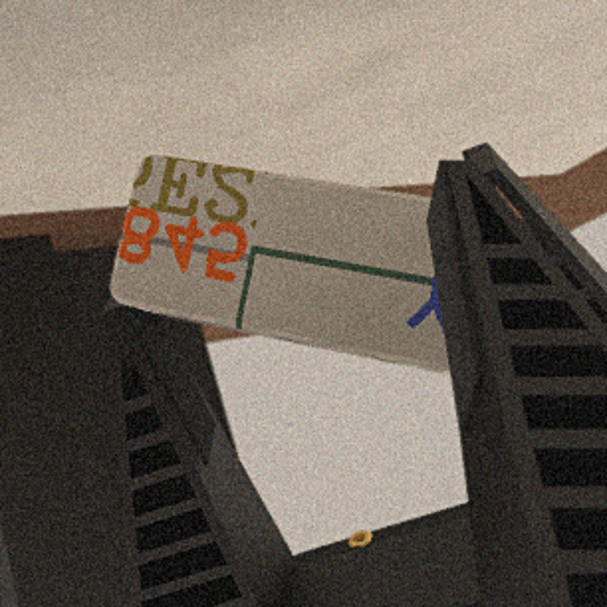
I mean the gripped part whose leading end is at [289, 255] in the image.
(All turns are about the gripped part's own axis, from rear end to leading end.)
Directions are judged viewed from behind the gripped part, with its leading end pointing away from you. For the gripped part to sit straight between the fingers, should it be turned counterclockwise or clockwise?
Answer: Clockwise
